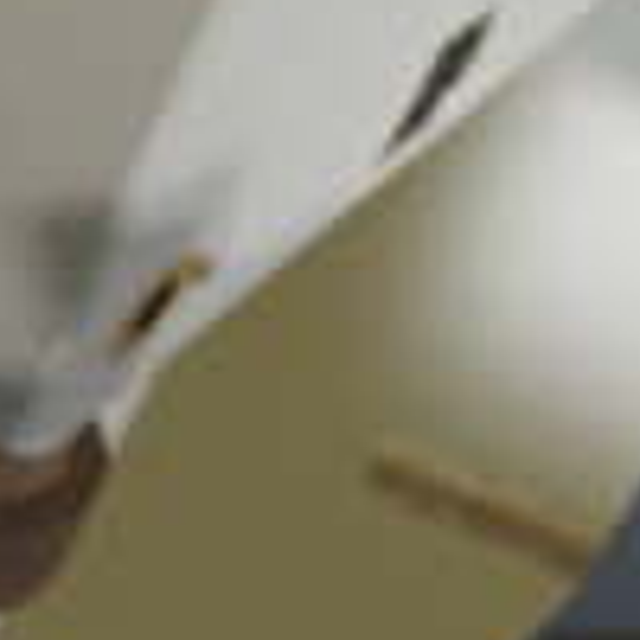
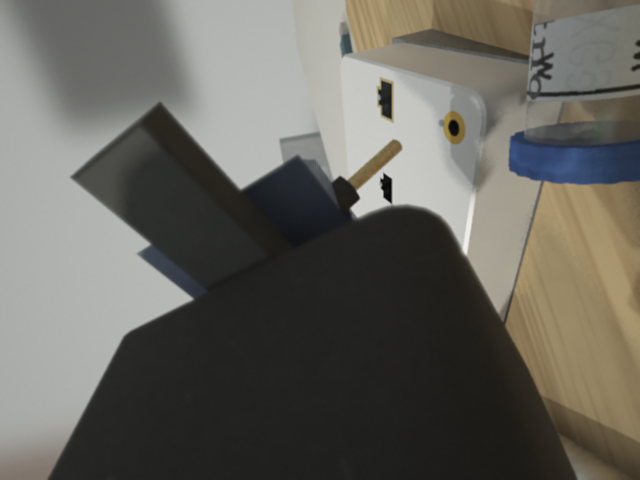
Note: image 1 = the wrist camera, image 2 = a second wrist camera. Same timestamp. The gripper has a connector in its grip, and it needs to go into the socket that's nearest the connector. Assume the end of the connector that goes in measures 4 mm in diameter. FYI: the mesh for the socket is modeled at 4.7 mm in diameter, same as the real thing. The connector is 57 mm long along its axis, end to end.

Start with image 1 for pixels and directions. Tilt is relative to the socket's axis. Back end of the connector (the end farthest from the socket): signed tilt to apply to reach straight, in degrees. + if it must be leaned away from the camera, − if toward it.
22°
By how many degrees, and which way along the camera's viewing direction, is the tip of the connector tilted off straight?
22° away from the camera
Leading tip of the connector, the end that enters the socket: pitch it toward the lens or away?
Toward the lens
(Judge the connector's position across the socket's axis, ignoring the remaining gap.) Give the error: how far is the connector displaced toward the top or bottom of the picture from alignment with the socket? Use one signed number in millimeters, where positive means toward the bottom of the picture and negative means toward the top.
-1 mm
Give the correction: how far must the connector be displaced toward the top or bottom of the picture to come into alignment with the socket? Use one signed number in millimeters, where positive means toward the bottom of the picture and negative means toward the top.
+1 mm
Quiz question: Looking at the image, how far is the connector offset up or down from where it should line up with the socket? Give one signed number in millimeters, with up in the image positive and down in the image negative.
+1 mm
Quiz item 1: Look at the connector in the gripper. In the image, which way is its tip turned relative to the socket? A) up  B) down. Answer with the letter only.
B
